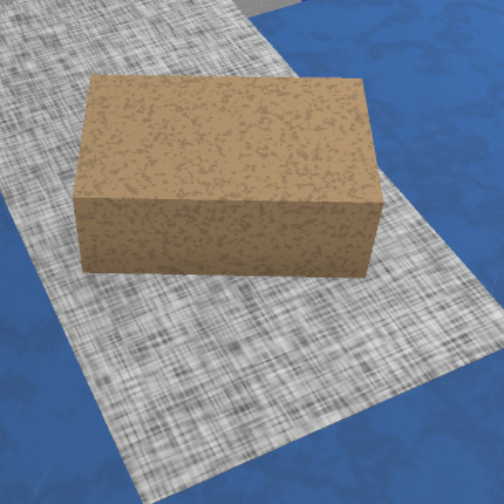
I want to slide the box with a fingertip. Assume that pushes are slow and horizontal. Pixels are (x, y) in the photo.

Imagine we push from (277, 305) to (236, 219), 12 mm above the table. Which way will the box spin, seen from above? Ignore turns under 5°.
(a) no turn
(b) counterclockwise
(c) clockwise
a
